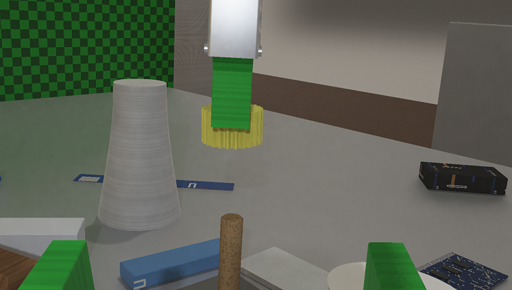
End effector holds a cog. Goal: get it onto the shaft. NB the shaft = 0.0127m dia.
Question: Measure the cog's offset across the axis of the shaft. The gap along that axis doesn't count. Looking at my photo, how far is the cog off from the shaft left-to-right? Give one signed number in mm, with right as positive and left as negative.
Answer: -2.1 mm
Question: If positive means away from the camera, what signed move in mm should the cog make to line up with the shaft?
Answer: -8.8 mm
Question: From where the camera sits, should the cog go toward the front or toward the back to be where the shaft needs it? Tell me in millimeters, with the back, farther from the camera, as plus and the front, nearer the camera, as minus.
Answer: -8.8 mm
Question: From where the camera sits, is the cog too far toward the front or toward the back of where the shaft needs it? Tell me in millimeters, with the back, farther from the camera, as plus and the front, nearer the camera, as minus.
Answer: +8.8 mm
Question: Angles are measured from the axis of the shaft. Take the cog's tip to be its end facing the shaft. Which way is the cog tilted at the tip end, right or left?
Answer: Right
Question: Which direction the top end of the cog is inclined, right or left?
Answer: It is inclined to the left.
